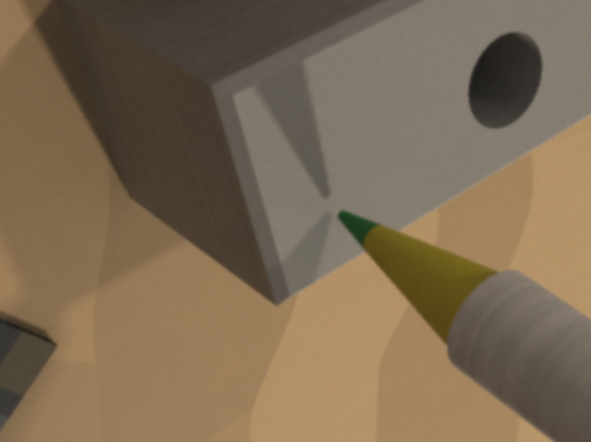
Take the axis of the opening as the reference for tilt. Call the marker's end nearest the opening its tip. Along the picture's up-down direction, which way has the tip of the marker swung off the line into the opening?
Upward

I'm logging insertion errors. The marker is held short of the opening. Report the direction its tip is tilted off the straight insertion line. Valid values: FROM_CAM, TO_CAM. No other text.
TO_CAM

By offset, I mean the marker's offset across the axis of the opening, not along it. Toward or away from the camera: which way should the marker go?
Away from the camera

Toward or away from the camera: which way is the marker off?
Toward the camera

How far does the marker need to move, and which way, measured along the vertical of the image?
30.0 mm toward the top
